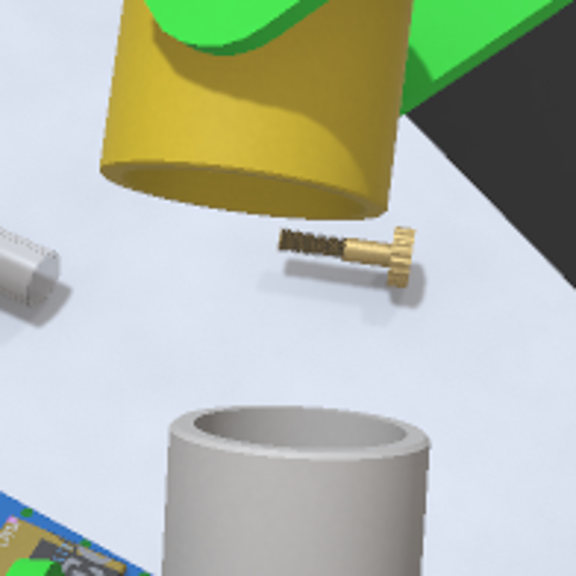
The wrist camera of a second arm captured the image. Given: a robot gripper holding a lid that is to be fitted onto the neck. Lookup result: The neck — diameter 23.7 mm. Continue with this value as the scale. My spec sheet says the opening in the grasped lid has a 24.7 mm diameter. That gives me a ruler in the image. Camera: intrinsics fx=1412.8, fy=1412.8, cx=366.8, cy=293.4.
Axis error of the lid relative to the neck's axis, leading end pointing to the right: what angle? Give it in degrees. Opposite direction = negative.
-4.1

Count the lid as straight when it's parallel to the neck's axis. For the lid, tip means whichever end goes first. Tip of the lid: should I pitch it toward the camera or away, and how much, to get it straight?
Away, 9.6°

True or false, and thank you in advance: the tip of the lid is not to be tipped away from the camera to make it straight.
False

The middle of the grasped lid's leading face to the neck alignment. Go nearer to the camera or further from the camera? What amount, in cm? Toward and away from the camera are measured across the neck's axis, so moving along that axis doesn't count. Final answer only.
Nearer, 1.48 cm

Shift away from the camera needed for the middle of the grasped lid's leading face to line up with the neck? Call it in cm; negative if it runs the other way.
-1.48

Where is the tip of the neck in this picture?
(300, 427)

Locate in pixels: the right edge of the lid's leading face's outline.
(386, 213)

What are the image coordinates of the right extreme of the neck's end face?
(424, 433)

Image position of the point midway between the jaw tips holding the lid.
(232, 62)

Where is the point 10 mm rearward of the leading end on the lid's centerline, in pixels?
(257, 96)

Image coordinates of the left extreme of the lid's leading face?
(100, 175)

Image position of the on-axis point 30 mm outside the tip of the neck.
(320, 94)

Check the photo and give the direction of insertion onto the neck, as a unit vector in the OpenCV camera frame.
[-0.06, 0.99, 0.08]

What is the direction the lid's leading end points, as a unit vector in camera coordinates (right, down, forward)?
[-0.12, 0.99, -0.09]

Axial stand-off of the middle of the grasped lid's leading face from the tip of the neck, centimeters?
2.04 cm

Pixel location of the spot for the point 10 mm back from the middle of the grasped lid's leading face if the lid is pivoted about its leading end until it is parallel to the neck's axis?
(249, 93)

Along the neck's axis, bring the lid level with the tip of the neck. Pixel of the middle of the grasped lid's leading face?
(232, 396)
